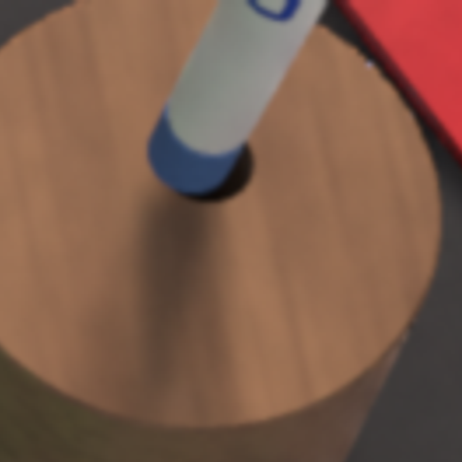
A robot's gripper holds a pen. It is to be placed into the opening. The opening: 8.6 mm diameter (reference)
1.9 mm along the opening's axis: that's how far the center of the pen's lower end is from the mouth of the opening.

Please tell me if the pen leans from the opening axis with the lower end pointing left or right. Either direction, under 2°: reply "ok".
left
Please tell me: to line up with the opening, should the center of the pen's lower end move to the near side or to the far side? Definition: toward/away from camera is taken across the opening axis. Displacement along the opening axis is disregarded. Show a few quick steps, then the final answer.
Lower end at (187, 157), opening at (207, 162)
Gap along the axis ≈ 1.9 mm
Pushed straight in, it lands at (183, 167)
Its miss has a component of 12.3 px to the near side
Scale that way ≈ 9.66 px/mm
Offset = 12.3 / 9.66 = 1.3 mm
Final answer: far side
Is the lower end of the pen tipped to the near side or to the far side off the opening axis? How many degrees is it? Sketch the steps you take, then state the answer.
Lower end at (187, 157)
20 mm back along its center line: (240, 59)
If it were straight, that would be at (227, 32)
The difference has a component of 21.2 px to the near side
At about 10.27 px/mm, that's 21.2 / 10.27 = 2.1 mm
Its top leans asin(2.1 / 20) = 6° that way, so its lower end points to the far side
Final answer: 6° to the far side
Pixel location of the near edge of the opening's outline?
(194, 201)
